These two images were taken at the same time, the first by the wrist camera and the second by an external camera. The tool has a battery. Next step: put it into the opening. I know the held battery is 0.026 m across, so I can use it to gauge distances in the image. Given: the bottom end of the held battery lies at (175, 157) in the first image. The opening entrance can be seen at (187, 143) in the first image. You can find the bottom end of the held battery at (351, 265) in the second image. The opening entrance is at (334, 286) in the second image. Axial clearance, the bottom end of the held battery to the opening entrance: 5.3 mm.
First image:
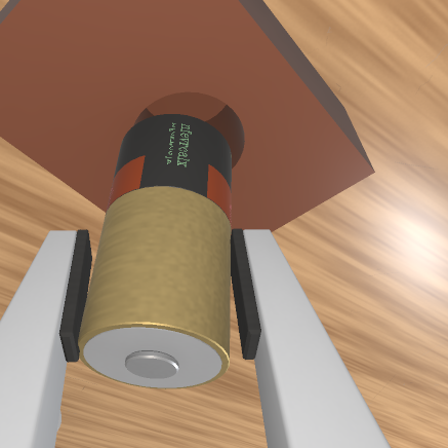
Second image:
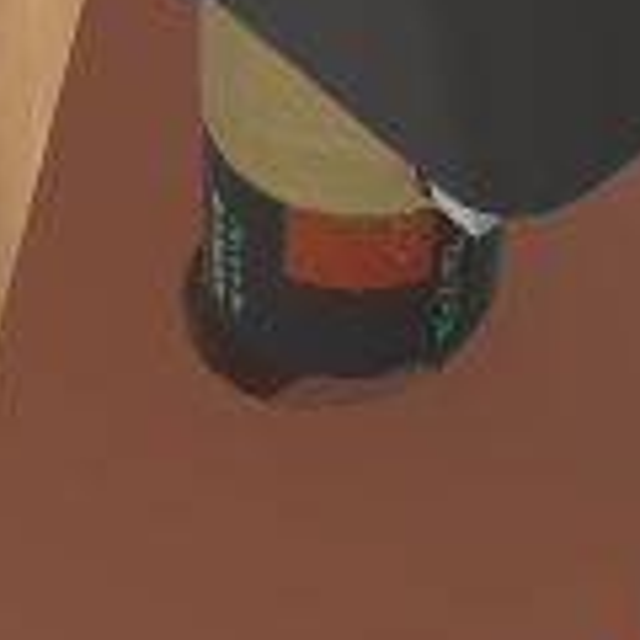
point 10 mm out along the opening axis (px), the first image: (188, 169)
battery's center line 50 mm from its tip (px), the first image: (152, 361)
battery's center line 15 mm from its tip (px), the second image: (357, 151)
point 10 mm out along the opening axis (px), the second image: (322, 214)
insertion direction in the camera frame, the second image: [0.01, 0.63, 0.77]
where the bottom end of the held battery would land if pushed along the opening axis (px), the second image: (357, 302)
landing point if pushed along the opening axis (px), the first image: (175, 144)
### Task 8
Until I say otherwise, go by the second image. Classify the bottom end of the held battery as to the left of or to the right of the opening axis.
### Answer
right
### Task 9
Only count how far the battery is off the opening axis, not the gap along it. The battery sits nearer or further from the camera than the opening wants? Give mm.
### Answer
Nearer, 2.3 mm.
